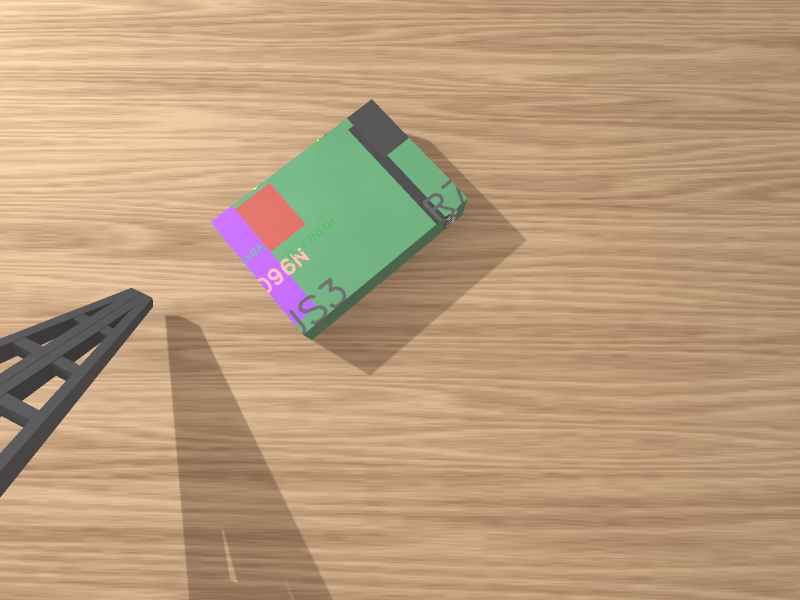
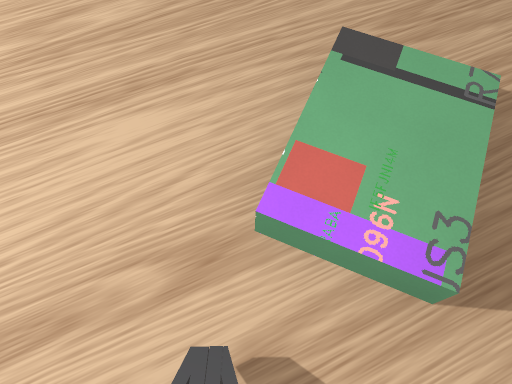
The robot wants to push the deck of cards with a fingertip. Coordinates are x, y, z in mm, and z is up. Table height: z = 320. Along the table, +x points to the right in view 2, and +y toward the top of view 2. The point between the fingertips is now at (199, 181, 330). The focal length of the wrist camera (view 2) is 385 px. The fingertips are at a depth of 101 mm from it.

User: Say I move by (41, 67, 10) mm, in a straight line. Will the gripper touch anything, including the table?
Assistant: Yes.

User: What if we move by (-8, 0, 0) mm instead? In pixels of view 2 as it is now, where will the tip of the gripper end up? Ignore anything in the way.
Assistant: (177, 353)
